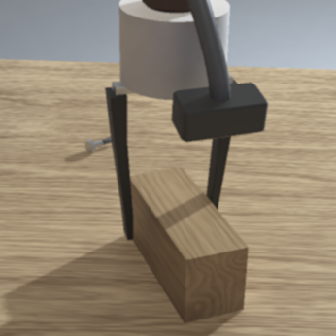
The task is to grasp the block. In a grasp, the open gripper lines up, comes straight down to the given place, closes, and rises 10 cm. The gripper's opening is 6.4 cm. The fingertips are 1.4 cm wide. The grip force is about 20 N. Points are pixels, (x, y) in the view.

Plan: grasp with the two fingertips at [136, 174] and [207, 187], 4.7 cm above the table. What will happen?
It slips out as the fingers close.
